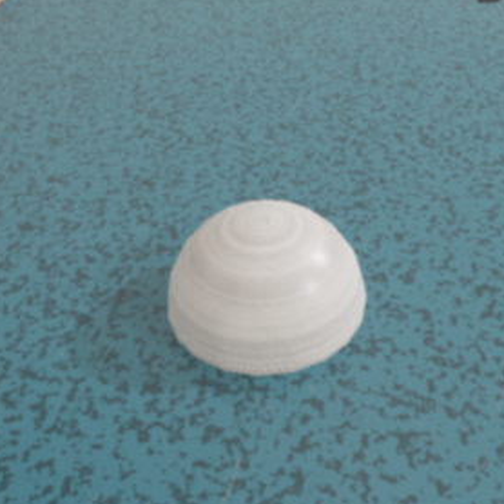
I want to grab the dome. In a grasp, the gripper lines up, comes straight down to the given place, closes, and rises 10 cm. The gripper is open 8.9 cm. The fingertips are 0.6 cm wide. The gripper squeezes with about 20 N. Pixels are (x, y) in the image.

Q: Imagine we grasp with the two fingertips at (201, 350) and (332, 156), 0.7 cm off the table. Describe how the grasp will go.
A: It's held firmly, and lifts cleanly.
